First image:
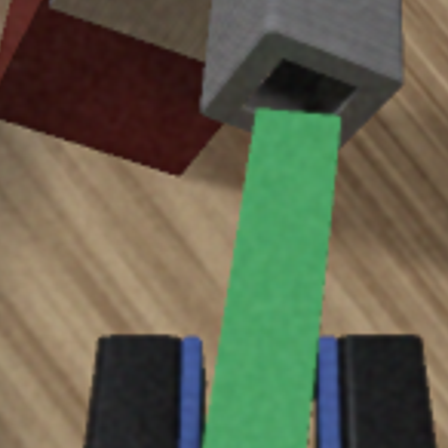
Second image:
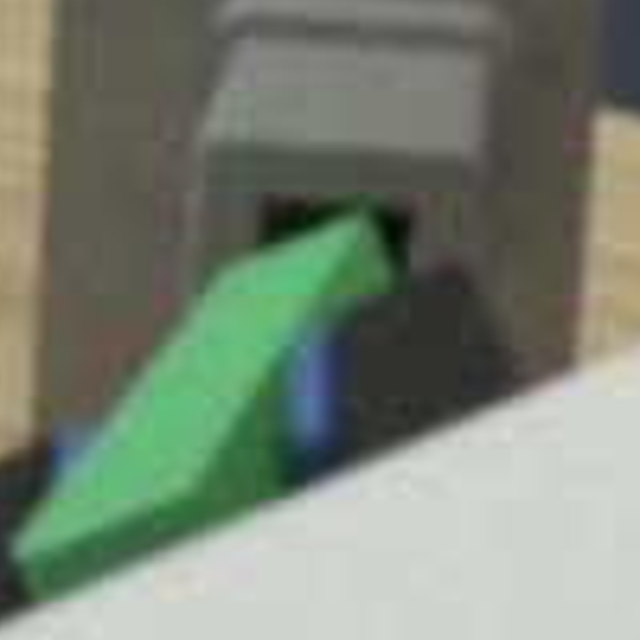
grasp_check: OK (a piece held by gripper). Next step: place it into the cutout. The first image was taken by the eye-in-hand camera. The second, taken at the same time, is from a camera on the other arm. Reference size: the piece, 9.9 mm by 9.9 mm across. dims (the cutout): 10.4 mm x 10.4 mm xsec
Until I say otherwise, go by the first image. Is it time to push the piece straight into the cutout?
No. Swing the piece's back end 4° to the right and 4° further from the camera, pivoting on its leading end. Roll it 27° clockwise, as seen from its back end. Then push it straight in.
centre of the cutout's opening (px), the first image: (300, 98)
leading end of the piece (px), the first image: (297, 137)
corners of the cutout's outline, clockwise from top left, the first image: (283, 60), (358, 90), (315, 134), (243, 107)
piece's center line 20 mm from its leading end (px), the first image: (280, 271)
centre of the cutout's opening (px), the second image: (333, 281)
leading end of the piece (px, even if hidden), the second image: (327, 309)
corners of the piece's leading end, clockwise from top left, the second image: (237, 272), (362, 221), (417, 345), (292, 396)
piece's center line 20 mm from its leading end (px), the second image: (277, 390)
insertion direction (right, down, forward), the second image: [-0.06, -0.17, 0.98]
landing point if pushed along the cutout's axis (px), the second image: (332, 284)
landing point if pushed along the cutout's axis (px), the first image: (299, 99)

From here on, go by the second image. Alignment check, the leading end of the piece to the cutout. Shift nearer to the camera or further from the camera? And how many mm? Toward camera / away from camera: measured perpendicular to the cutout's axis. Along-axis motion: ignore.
0.2 mm nearer

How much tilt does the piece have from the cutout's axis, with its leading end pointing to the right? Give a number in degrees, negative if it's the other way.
5

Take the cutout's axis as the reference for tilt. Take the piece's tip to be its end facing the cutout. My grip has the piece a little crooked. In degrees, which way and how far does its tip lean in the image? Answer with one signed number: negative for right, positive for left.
-5°
